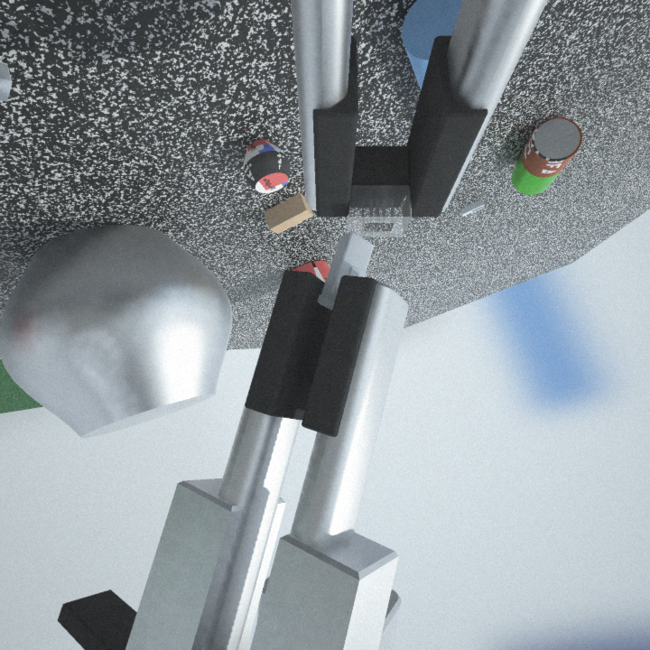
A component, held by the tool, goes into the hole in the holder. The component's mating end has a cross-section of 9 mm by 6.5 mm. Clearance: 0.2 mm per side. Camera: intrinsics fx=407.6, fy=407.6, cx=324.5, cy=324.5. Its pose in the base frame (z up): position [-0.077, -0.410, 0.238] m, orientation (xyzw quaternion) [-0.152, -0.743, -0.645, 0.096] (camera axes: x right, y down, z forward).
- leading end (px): (357, 240)
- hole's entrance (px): (377, 227)
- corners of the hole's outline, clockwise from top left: (364, 222), (394, 222), (390, 231), (362, 231)
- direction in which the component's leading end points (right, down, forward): [0.30, -0.92, 0.24]
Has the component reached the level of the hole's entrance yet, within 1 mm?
no
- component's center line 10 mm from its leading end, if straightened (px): (357, 272)
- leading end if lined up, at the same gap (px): (378, 246)
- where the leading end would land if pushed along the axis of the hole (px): (357, 221)
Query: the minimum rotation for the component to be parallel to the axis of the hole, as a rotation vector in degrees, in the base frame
[-7, -17, 2]
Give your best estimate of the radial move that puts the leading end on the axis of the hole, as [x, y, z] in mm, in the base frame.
[-6.1, 5.5, 2.4]
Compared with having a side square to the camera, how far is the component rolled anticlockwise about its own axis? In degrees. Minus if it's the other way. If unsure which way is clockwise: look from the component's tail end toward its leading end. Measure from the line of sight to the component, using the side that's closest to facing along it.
-29
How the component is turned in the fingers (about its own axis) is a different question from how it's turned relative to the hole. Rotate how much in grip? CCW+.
-29°
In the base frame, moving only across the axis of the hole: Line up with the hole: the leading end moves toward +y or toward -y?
+y
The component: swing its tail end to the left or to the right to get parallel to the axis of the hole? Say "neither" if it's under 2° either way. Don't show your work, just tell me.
right
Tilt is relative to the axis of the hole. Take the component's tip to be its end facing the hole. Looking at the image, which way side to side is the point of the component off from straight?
Right
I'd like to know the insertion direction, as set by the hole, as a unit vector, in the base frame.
[-0.34, 0.04, -0.94]
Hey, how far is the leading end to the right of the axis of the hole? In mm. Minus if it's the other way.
-6.5
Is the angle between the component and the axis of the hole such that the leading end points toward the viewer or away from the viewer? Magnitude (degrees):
7° away
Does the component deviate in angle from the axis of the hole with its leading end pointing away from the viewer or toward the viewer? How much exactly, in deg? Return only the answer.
7° away
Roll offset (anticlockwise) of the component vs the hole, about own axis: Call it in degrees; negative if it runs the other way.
-32
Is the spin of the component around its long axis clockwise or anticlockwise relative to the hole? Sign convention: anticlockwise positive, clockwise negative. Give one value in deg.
-32
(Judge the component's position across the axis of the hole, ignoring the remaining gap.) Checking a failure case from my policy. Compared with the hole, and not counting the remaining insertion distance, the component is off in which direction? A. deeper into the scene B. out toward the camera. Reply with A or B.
B
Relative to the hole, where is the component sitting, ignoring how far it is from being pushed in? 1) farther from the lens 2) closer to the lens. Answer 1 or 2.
2
